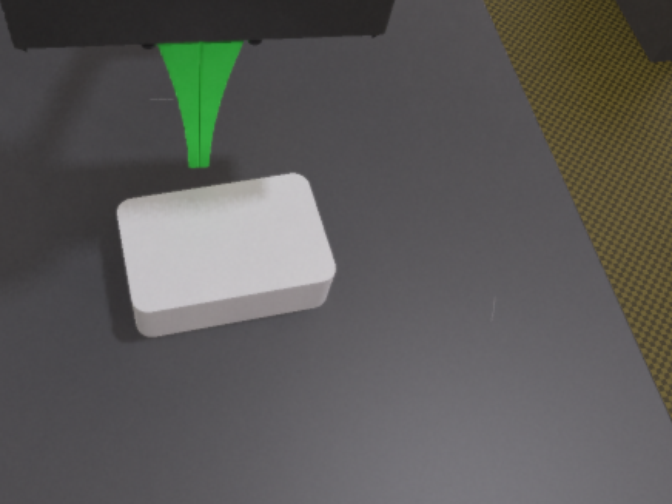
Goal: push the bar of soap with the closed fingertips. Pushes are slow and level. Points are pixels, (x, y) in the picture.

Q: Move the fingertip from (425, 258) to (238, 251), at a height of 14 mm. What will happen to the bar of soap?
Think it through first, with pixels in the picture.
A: In the picture, it goes mostly left.
The center of mass is at (223, 253).
The push's line passes through the center of mass.
Pushing left, through the center of mass, slides it with almost no turn.
Answer: It slides along with almost no turn.
